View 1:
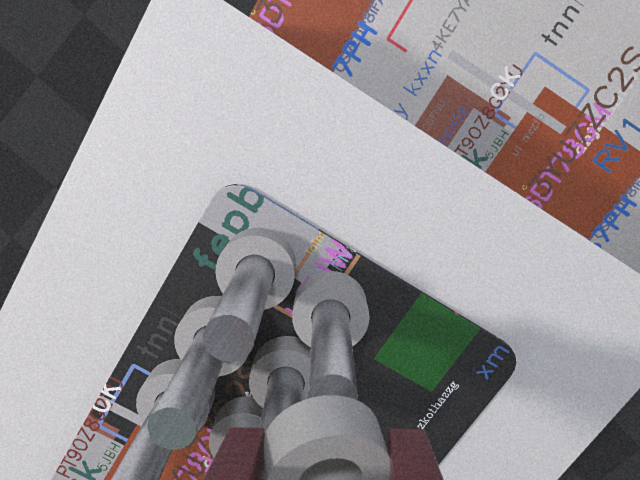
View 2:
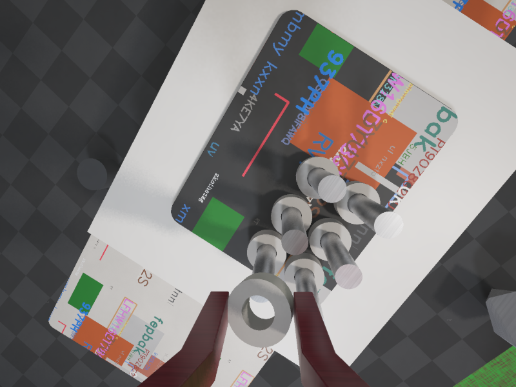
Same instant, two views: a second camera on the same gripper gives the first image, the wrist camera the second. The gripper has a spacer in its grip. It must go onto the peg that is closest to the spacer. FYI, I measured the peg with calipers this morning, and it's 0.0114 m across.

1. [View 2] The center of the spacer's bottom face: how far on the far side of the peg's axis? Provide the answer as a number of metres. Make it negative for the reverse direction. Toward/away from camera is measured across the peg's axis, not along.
-0.0022
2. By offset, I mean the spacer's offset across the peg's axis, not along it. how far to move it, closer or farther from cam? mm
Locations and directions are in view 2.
farther, 2.2 mm
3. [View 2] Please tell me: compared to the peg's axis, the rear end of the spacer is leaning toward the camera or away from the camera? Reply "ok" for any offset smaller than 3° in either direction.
Toward
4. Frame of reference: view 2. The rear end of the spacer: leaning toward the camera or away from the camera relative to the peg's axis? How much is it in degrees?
Toward, 11°
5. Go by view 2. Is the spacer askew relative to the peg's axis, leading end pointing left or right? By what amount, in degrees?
Right, 11°
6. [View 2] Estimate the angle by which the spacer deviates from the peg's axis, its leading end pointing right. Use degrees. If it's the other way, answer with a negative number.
+11
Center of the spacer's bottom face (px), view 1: [321, 438]
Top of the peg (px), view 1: [332, 396]
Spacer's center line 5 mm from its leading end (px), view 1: [325, 458]
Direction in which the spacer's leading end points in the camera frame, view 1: [-0.16, -0.45, 0.88]
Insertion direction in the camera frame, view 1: [0.01, -0.26, 0.96]
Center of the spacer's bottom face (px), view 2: [264, 302]
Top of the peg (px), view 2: [260, 291]
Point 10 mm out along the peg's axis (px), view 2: [258, 304]
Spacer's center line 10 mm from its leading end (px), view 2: [257, 312]
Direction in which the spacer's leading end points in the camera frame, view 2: [0.25, 0.05, 0.97]
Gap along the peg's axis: 0.0121 m
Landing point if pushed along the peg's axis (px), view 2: [266, 287]
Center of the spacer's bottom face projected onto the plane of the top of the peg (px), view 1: [322, 404]
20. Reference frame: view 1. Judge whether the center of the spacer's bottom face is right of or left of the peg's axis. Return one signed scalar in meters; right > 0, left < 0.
-0.0025
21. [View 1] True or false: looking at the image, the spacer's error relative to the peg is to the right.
False
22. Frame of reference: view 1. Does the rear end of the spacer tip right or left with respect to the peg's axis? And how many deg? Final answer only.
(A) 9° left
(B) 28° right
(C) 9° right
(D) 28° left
C
